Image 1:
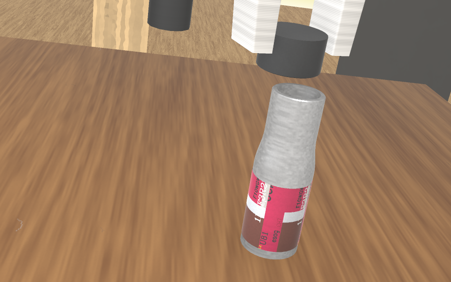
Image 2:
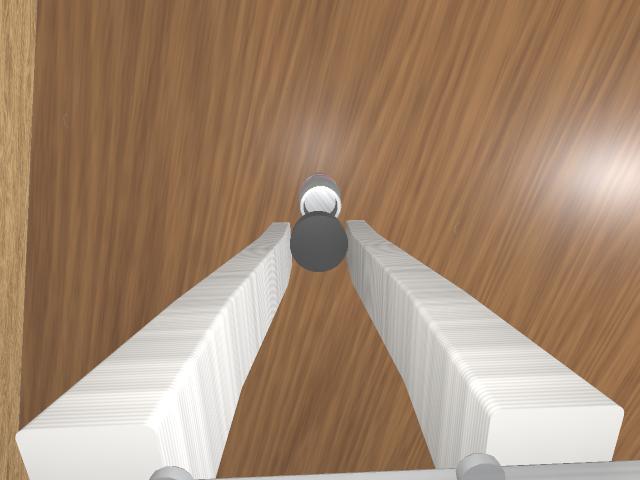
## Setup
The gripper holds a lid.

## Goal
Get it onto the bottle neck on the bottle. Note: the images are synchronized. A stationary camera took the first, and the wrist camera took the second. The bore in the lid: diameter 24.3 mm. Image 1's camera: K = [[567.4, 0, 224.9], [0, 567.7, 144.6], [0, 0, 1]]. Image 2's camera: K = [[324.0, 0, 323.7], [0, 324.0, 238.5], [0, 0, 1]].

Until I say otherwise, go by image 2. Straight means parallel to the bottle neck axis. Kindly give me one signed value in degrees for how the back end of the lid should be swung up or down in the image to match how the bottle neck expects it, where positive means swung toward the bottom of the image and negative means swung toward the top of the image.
+2°

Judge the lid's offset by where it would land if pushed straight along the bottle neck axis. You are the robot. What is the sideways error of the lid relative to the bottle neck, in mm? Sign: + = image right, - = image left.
-1.3 mm

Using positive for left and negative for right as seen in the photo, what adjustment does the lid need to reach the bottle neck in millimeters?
-1.3 mm

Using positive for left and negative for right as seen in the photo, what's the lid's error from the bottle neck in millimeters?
+1.3 mm

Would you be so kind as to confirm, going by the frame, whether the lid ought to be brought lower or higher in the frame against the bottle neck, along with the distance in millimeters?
Higher, 15.4 mm
